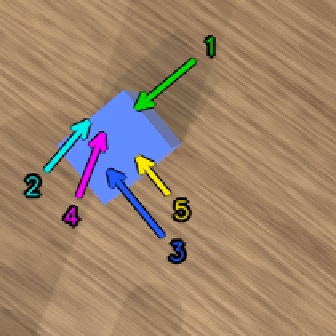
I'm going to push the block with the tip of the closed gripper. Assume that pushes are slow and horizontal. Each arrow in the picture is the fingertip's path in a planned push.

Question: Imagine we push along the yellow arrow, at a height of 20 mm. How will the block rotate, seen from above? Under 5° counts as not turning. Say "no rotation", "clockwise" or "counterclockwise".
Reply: no rotation
